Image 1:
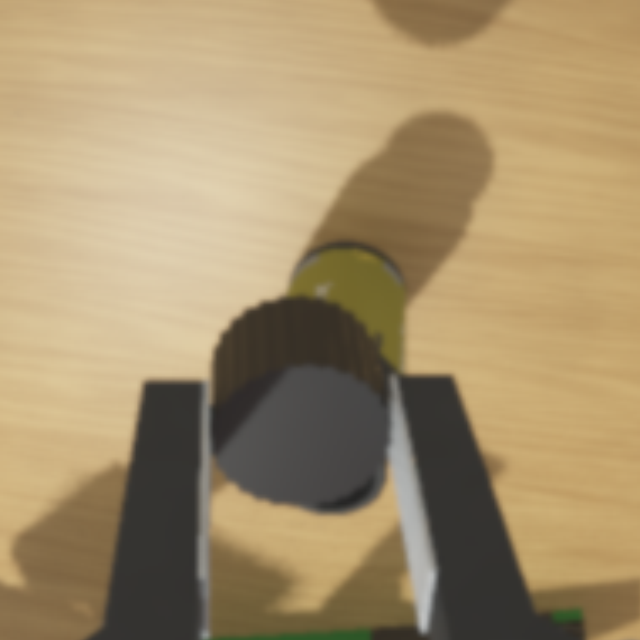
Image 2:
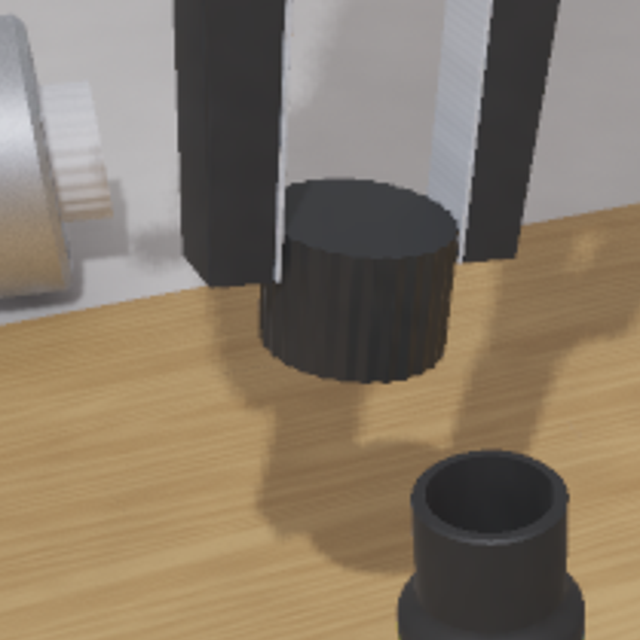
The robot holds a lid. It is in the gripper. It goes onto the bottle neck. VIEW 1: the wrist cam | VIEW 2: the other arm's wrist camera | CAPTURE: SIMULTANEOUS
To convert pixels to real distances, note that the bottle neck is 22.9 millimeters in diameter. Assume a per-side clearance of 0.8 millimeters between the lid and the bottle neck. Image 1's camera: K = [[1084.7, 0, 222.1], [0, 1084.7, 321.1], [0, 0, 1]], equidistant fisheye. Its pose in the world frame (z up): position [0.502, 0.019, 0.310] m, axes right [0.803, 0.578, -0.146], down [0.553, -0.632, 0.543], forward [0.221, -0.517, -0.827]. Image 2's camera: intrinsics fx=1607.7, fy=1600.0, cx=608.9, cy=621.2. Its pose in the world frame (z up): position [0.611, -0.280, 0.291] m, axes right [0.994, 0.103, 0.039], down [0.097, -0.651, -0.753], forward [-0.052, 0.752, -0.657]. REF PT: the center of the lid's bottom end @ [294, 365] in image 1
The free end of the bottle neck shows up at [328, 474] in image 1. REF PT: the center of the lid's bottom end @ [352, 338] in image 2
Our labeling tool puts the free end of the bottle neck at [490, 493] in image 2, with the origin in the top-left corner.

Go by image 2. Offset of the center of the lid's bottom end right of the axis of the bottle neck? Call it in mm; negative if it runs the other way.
-19.1
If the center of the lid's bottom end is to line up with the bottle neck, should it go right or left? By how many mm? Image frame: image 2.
19.1 mm right
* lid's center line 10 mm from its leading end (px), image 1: [297, 401]
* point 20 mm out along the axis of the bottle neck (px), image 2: [488, 375]
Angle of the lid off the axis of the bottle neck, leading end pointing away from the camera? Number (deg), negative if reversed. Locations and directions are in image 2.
-4
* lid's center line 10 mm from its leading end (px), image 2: [357, 278]
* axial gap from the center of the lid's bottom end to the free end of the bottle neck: 10.2 mm
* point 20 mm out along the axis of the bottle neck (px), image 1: [320, 547]
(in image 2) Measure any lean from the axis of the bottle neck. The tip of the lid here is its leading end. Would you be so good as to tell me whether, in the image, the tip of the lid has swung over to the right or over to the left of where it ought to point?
It has swung 7° over to the left.
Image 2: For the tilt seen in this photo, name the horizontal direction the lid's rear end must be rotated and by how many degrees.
Left, 7°
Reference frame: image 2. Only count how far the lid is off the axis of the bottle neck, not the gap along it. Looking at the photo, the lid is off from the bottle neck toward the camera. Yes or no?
No
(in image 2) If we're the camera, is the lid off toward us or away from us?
away from us
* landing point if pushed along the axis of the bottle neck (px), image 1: [299, 332]
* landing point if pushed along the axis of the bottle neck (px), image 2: [357, 395]
